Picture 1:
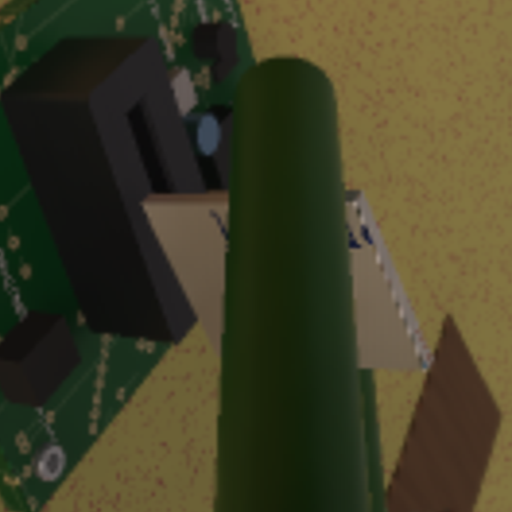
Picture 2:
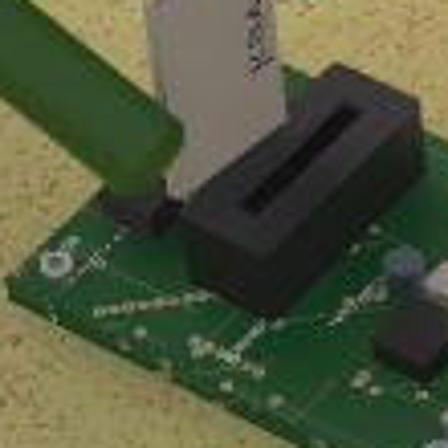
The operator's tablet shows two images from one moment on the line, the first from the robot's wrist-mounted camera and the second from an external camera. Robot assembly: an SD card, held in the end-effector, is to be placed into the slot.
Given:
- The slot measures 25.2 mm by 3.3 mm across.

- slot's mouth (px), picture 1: (165, 193)
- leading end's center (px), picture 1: (183, 277)
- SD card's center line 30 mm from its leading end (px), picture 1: (381, 283)
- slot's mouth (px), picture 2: (300, 156)
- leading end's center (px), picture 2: (228, 158)
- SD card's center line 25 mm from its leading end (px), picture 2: (209, 6)
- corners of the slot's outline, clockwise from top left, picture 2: (237, 203), (344, 101), (362, 109), (255, 213)
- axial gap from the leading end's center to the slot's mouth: 3.3 mm
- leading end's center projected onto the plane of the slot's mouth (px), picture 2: (231, 175)
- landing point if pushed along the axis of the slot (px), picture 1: (161, 274)
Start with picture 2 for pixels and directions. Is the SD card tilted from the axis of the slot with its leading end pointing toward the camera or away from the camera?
toward
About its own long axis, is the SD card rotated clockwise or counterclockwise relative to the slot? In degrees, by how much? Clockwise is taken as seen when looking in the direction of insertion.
0 degrees
